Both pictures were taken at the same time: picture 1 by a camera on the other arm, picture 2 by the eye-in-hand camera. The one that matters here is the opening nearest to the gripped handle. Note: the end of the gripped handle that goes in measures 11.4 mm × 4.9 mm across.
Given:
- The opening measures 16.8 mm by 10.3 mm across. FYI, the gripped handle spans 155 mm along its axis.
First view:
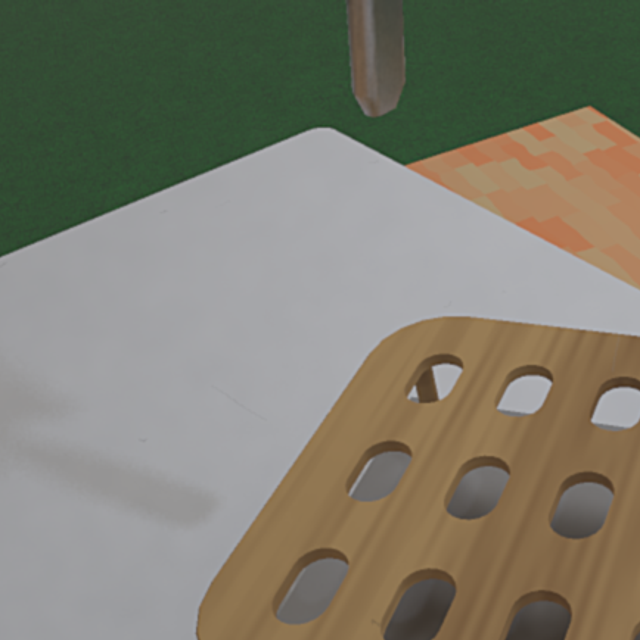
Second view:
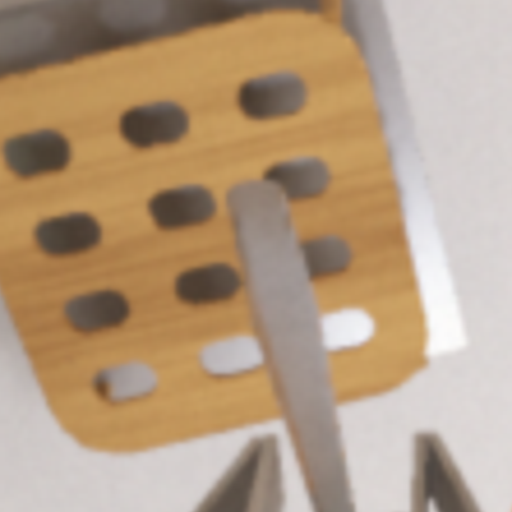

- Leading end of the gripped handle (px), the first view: (380, 110)
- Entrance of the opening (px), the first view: (434, 377)
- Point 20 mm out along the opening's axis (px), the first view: (418, 301)
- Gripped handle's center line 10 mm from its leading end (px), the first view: (377, 49)
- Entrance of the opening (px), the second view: (272, 97)
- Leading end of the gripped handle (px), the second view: (252, 187)
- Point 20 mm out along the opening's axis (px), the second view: (269, 119)
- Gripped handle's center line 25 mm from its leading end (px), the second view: (265, 239)
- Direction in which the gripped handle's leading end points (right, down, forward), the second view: [-0.22, -0.57, 0.79]
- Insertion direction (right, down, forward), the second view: [-0.09, -0.51, 0.86]
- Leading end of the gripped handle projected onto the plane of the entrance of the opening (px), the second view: (264, 107)
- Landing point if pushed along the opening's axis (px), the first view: (438, 386)

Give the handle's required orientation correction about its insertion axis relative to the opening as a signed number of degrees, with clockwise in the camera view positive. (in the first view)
-10.0°

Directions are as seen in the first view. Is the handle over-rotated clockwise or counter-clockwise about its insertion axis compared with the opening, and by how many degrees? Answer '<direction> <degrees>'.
clockwise 10.0

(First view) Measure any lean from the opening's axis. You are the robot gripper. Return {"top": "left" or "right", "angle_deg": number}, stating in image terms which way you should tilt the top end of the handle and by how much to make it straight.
{"top": "left", "angle_deg": 8.7}

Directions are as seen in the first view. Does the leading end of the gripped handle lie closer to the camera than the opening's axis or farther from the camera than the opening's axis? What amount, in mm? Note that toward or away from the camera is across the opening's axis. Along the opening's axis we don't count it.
3 mm closer

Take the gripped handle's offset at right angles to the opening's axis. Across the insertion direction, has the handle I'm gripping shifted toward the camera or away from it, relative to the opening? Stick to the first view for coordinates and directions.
It has shifted toward the camera.

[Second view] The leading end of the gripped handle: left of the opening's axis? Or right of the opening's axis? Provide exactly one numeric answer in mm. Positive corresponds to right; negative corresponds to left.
-2
